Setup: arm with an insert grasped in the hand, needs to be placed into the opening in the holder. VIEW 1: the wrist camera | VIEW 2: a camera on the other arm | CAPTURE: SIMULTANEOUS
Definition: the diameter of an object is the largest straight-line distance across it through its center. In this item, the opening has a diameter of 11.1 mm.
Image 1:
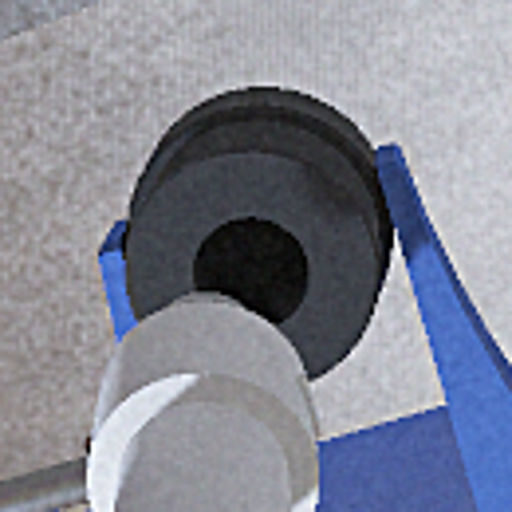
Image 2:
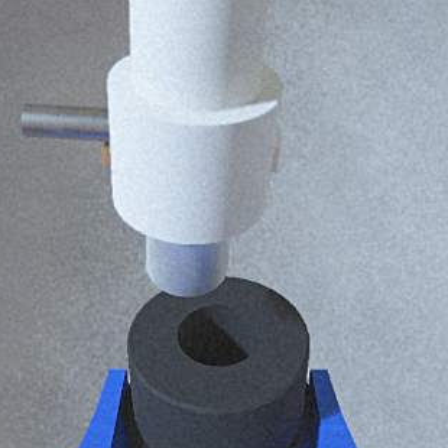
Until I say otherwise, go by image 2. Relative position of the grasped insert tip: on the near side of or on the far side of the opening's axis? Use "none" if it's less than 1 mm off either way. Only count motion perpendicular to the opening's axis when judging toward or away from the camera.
near side
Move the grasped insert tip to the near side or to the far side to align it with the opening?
far side
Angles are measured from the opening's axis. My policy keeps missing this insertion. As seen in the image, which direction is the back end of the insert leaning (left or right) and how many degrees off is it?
Right, 3 degrees
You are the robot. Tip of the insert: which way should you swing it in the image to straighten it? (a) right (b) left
a
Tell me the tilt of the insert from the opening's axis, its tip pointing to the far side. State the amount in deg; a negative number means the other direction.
+5
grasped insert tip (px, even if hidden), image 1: [204, 342]
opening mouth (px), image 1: [251, 274]
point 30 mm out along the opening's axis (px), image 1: [226, 390]
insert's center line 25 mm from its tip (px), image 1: [203, 479]
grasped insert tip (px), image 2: [187, 268]
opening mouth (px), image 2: [218, 333]
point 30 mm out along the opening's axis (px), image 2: [219, 132]
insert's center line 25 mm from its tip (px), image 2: [196, 81]
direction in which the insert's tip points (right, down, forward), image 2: [-0.07, 0.81, 0.58]
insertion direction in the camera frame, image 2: [-0.01, 0.86, 0.51]
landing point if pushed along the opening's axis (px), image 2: [189, 341]
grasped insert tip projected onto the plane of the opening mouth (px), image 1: [216, 298]
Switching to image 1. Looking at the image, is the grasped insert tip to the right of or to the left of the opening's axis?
left
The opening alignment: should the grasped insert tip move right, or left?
right
